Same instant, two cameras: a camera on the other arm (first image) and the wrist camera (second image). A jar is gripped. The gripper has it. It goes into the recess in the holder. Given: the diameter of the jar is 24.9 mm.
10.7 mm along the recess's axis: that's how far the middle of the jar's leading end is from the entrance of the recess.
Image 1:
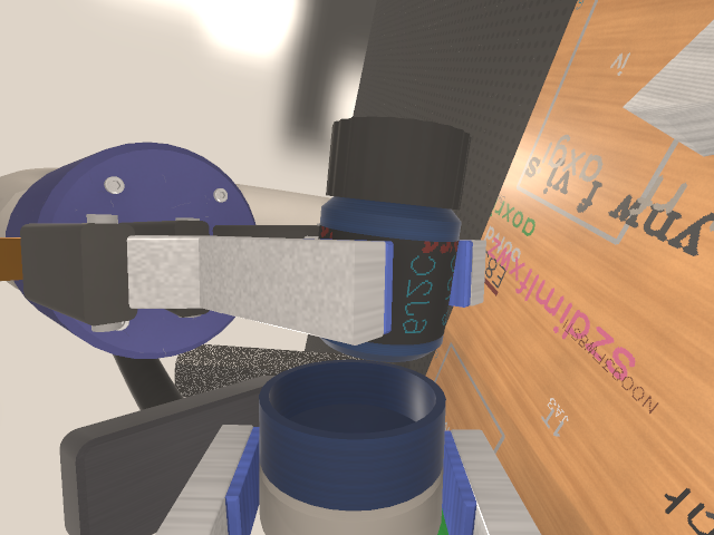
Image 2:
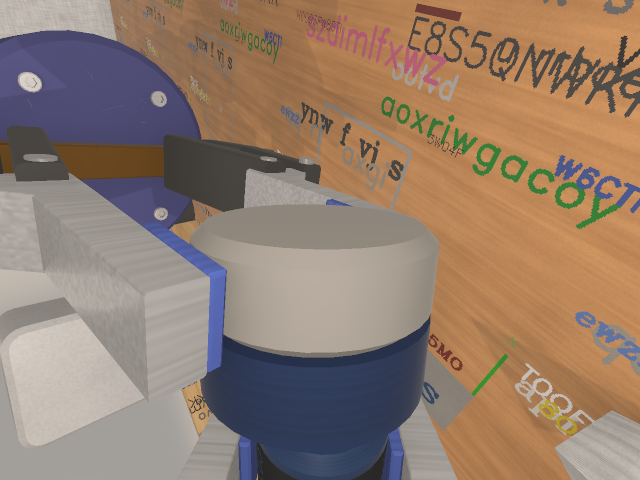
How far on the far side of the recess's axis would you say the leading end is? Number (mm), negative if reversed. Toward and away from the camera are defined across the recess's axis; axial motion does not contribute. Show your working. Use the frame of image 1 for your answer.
Image 1: leading end at [374, 337], recess at [352, 390]
Image 2: leading end at [322, 400], recess at [312, 361]
Let g be the gap along the axis, d the offset away from image 1's camera, and s the offset to the right in image 1
s ≈ 4.1 mm
In image 1 it looks 9.5 mm out along the axis: 0.92 g + 0.39 d - 0.01 s = 9.5
In image 2 it looks 2.1 mm across the axis (right is positive): 0.76 d + 0.65 s = 2.1
Solving: g = 10.7 mm, d = -0.7 mm
=> -0.7

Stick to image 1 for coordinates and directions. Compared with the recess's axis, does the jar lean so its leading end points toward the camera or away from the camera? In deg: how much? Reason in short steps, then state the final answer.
Leading end at [374, 337]
30 mm back along its center line: [394, 177]
If it were straight, that would be at [378, 178]
The difference has a component of 2.4 px toward the camera
At about 0.88 px/mm, that's 2.4 / 0.88 = 2.7 mm
Its back end leans asin(2.7 / 30) = 5° that way, so its leading end points away from the camera
=> 5 deg away

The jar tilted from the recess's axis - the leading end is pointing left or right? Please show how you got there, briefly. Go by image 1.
Leading end at [374, 337]
30 mm back along its center line: [394, 177]
If it were straight, that would be at [378, 178]
The difference has a component of 15.8 px right
At about 5.56 px/mm, that's 15.8 / 5.56 = 2.8 mm
Its back end leans asin(2.8 / 30) = 5° that way, so its leading end points left
=> Left
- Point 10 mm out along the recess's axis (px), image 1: [353, 339]
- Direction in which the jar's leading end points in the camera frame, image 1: [-0.11, 0.98, 0.18]
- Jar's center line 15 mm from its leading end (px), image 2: [320, 456]
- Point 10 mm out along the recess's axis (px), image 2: [310, 411]
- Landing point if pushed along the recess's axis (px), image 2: [324, 349]
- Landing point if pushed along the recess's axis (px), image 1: [373, 392]
